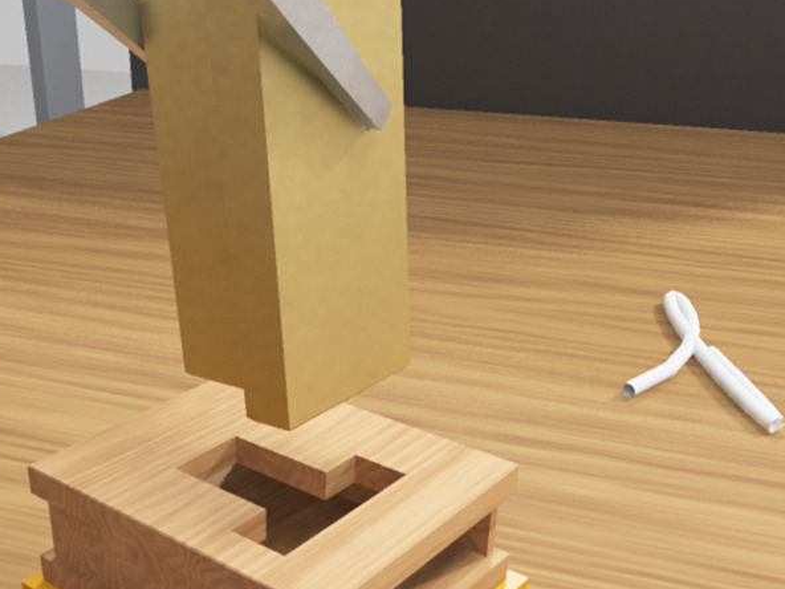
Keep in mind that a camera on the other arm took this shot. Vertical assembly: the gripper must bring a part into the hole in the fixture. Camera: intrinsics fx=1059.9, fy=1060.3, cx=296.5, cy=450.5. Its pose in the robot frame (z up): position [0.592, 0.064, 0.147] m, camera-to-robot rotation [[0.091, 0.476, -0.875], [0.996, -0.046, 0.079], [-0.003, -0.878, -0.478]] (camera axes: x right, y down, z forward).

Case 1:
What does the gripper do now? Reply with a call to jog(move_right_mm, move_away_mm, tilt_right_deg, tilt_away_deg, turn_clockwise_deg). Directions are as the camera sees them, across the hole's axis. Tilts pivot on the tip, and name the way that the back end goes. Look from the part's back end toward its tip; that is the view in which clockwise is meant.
jog(-1.5, 5.1, 4, -3, 0)

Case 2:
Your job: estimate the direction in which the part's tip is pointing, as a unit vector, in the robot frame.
[0.06, 0.06, -1.00]

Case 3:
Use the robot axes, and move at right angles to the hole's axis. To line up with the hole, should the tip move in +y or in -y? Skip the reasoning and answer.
-y

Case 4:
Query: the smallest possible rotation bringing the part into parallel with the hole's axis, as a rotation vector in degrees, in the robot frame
[-4, 3, 0]
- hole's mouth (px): [274, 480]
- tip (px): [279, 380]
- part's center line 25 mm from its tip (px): [270, 267]
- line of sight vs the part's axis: 68°
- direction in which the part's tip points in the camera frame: [0.07, 0.90, 0.43]
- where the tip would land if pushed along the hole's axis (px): [281, 491]
